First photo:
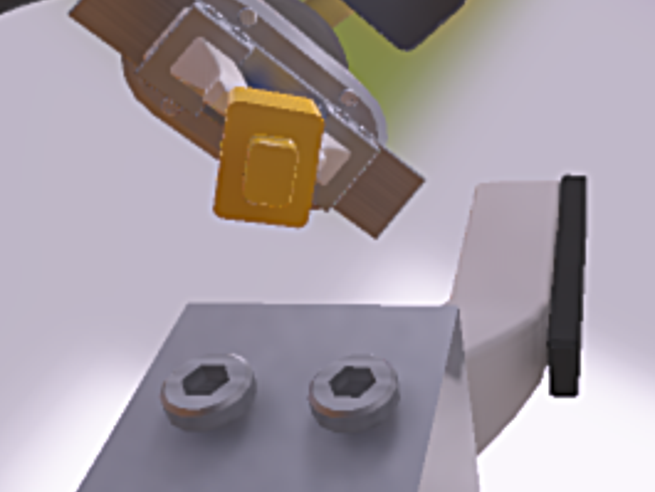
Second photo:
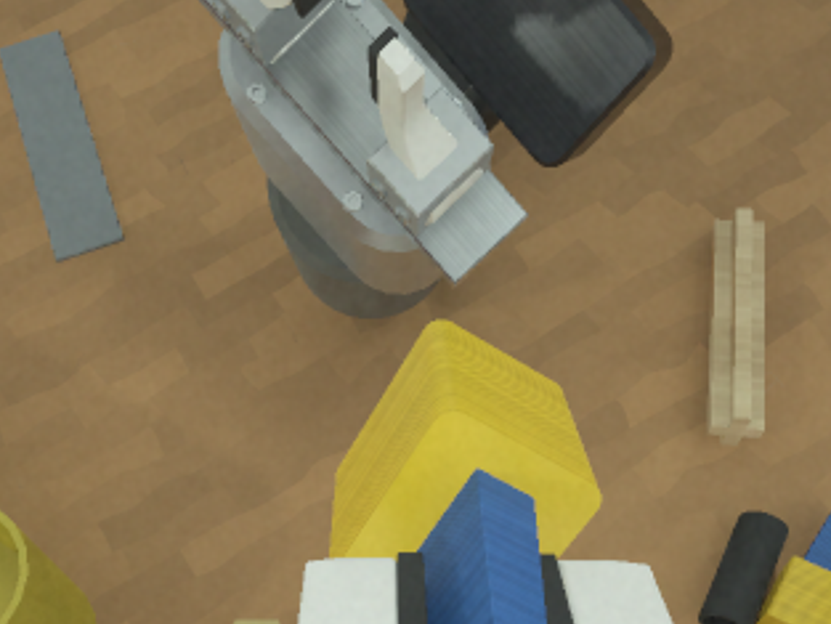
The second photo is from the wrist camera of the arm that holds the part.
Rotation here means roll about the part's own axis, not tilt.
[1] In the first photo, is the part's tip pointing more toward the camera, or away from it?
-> Toward
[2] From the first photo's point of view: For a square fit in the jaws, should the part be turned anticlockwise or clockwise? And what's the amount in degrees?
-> 30° clockwise
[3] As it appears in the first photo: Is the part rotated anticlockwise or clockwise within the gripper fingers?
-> Anticlockwise
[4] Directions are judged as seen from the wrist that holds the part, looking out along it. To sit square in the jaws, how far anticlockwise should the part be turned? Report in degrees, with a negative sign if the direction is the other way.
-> 30
